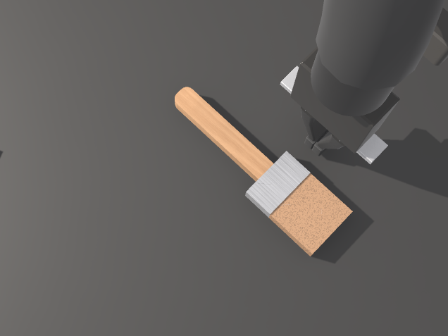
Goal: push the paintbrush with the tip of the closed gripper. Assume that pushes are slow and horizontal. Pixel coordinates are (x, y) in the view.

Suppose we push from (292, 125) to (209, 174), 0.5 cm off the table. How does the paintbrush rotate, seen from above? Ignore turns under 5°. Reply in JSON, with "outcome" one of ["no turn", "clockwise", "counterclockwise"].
{"outcome": "counterclockwise"}
